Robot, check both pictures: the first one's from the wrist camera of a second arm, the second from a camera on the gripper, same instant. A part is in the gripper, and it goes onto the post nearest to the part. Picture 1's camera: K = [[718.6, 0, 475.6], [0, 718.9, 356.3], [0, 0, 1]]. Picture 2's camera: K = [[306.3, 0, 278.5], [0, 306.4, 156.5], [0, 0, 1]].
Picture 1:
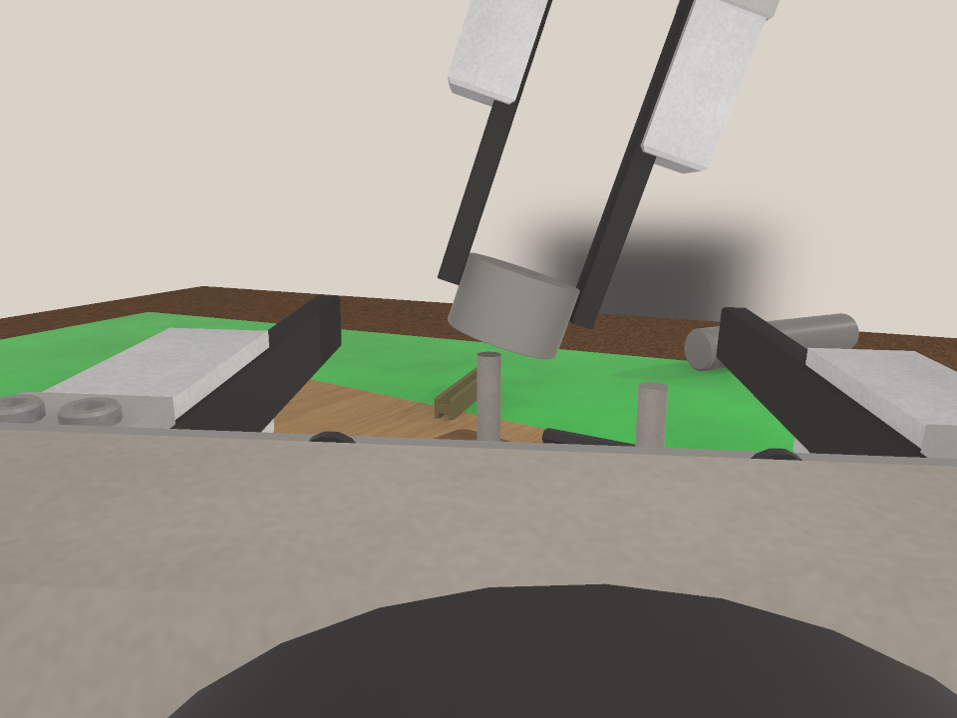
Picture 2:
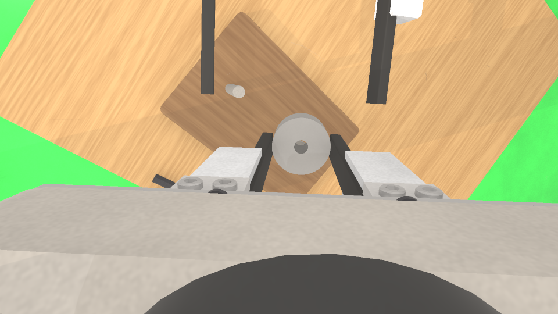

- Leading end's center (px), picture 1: [501, 338]
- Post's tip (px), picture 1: [489, 354]
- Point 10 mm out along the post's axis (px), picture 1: [489, 314]
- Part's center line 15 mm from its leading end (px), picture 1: [521, 279]
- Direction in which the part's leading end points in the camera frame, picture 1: [-0.32, 0.93, 0.20]
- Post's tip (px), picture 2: [302, 147]
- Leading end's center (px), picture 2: [300, 139]
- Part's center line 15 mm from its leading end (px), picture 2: [301, 146]
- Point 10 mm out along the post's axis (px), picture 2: [308, 151]
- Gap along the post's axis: 5.2 mm
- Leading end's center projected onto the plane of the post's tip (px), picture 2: [297, 137]
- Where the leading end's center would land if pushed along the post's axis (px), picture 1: [501, 359]

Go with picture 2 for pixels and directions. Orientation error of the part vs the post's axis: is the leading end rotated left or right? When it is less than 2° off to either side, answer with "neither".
Right

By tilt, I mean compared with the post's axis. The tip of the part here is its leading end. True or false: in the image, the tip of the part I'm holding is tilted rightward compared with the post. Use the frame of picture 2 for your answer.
True

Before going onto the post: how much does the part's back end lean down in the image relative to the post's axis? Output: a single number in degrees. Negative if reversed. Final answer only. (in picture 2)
1

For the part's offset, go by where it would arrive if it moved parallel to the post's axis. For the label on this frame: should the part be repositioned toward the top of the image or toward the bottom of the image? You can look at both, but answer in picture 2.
Bottom

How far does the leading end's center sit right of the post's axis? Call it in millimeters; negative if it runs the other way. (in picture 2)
-2.8

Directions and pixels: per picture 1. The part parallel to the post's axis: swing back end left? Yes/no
Yes

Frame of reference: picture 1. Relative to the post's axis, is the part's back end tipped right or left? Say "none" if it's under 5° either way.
Right
